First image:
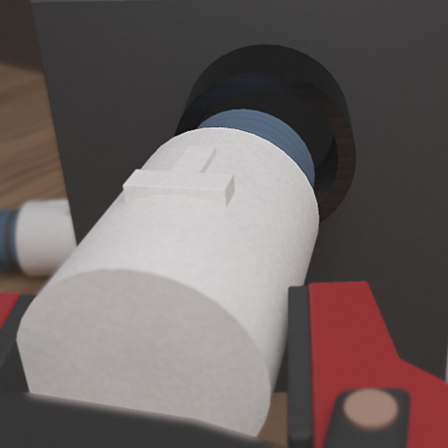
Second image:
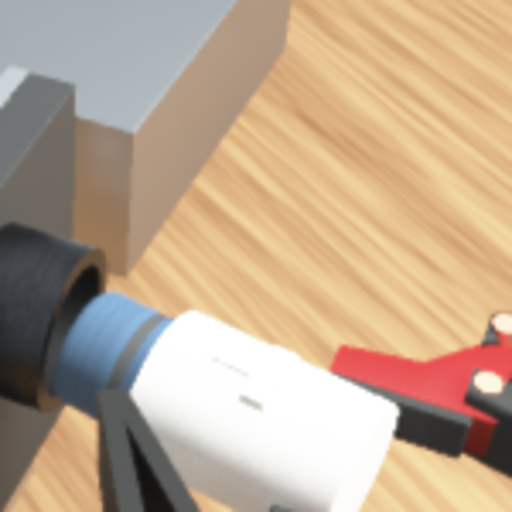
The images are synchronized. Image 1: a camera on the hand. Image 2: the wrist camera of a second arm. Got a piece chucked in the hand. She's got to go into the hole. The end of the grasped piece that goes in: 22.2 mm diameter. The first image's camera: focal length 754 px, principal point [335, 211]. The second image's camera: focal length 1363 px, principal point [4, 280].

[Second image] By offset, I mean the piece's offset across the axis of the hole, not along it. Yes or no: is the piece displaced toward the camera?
Yes
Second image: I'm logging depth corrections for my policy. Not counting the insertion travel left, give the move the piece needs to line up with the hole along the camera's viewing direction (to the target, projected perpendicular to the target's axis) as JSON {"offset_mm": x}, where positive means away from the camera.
{"offset_mm": 1.6}
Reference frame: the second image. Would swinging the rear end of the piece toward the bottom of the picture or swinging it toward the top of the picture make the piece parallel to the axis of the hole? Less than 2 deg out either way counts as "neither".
up
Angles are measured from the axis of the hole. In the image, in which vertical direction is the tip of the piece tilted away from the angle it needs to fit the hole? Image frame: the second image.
Up
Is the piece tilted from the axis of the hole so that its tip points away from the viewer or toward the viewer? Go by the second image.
away
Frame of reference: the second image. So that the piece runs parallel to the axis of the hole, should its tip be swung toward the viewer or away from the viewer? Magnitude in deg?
toward, 6 deg
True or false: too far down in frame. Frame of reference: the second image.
True
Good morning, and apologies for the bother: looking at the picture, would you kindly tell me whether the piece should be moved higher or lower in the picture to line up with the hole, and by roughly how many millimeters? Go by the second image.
Higher, by 1.8 mm
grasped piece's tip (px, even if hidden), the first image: [250, 169]
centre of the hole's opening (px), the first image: [264, 160]
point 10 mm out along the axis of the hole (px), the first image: [262, 185]
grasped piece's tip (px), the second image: [86, 345]
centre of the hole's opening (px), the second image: [73, 331]
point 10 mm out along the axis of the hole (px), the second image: [124, 347]
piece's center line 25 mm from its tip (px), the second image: [208, 407]
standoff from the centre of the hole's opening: 3.7 mm
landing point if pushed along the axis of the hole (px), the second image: [68, 339]
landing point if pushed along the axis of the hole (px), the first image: [251, 160]
